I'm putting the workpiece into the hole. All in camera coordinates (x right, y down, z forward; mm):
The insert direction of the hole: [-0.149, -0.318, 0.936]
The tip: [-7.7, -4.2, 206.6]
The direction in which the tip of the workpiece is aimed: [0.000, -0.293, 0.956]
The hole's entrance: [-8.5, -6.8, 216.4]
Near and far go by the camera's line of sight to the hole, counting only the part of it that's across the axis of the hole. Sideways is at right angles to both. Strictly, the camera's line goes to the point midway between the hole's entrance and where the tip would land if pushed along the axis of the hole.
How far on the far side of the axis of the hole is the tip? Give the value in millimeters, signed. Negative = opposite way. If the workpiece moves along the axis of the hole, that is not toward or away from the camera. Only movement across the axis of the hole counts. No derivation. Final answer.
-0.9
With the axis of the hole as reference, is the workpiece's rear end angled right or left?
left
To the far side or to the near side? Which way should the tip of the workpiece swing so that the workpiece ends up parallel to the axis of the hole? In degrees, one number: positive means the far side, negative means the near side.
-4
